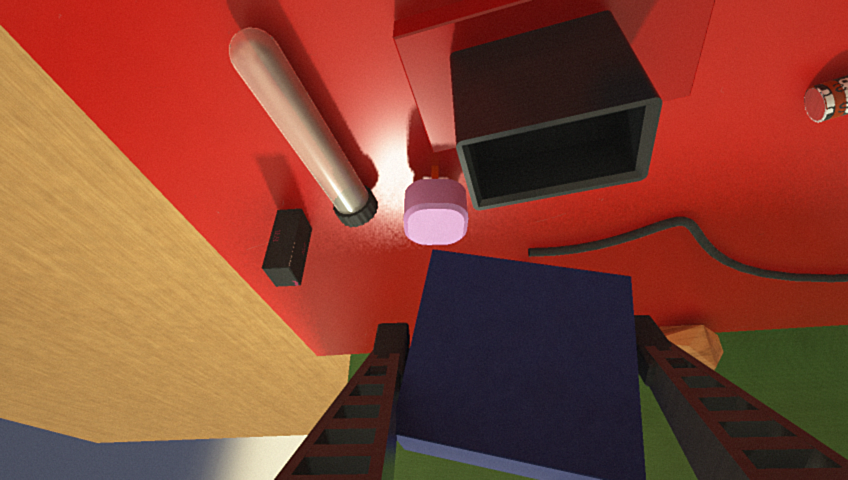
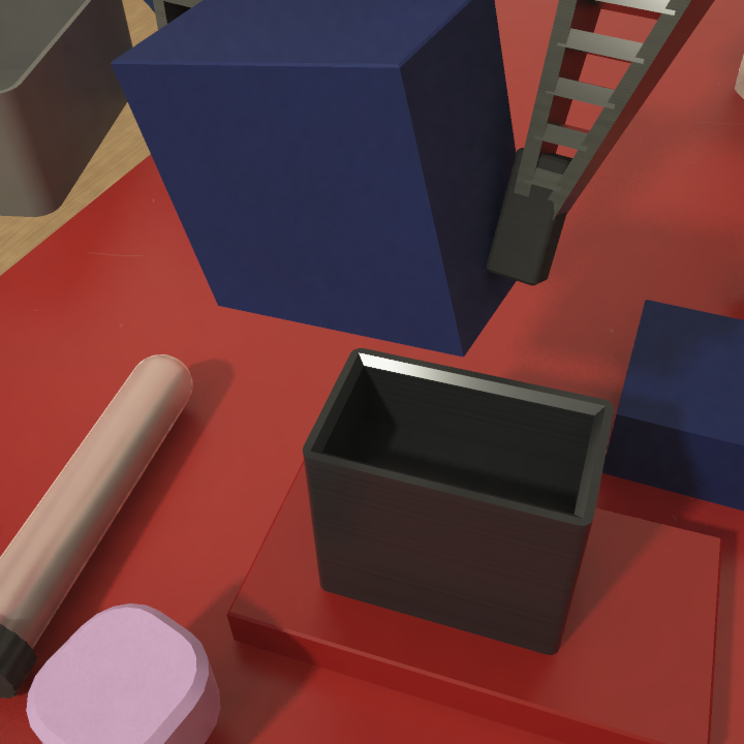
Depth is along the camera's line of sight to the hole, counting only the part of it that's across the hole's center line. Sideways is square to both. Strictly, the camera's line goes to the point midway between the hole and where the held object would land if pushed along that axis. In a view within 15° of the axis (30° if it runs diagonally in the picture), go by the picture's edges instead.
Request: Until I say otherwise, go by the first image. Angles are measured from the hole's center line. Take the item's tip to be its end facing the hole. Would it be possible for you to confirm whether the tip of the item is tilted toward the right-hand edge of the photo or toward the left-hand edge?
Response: It is tilted toward the right-hand edge.
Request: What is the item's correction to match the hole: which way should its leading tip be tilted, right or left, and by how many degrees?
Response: Left, 12 degrees
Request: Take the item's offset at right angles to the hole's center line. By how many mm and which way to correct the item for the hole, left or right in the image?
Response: 19.4 mm right
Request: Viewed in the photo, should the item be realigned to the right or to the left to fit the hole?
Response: Right
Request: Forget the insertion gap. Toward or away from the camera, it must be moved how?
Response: Toward the camera
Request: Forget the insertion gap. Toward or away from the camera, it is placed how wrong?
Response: Too far away from the camera
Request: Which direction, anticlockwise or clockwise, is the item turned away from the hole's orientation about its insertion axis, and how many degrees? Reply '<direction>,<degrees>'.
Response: clockwise,12
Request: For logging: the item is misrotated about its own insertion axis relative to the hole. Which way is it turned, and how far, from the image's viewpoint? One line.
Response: clockwise 12 degrees
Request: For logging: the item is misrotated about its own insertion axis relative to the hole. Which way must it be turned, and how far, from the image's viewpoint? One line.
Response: counterclockwise 12 degrees
